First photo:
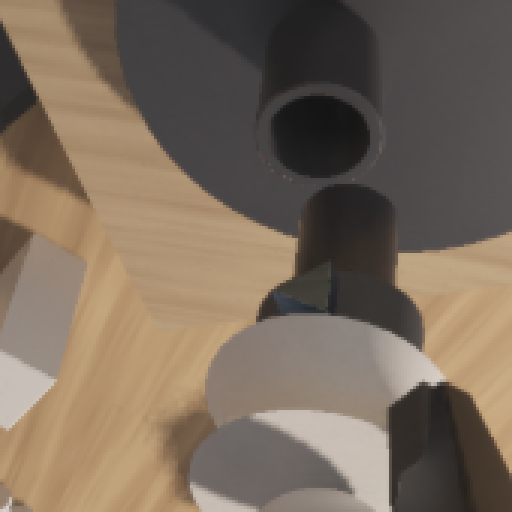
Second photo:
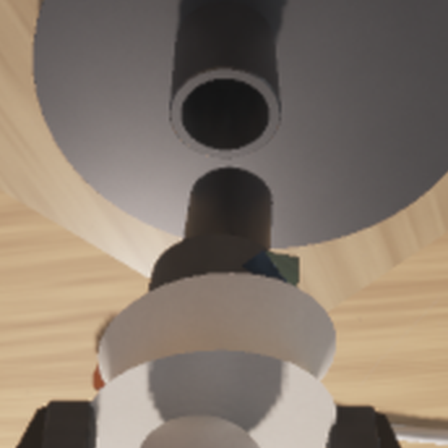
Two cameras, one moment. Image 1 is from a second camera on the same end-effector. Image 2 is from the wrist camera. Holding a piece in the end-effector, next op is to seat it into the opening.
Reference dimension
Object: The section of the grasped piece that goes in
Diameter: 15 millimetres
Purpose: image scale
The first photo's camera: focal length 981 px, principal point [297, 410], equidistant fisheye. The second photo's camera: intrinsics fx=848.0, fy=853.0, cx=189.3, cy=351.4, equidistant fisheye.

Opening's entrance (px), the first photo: [319, 137]
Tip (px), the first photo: [349, 217]
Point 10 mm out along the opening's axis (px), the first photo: [316, 174]
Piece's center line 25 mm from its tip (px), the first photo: [338, 343]
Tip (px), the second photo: [231, 197]
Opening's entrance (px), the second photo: [225, 115]
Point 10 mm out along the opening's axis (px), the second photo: [225, 146]
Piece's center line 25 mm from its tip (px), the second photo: [220, 299]
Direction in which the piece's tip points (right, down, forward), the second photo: [0.11, -0.77, 0.62]
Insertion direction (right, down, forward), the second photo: [0.03, -0.78, 0.63]
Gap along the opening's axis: 17.6 mm
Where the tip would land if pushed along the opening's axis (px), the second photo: [231, 139]
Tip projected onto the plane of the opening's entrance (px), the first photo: [351, 149]

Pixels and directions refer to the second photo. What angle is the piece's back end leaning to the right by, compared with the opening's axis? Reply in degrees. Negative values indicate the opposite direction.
-4

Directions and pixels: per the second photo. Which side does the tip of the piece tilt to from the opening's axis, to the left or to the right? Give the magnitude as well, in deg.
4° right

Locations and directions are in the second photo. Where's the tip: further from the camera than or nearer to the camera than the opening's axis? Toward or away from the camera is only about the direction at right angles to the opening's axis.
Further

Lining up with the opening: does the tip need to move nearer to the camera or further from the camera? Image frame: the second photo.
Nearer

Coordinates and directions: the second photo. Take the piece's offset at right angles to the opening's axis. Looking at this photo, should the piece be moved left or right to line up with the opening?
It should be moved left.

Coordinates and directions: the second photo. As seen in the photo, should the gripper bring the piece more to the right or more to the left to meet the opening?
It should bring it more to the left.

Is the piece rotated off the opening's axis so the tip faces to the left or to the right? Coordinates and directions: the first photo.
Right

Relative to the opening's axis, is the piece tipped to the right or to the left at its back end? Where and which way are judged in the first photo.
Left

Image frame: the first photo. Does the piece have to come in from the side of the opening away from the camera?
Yes
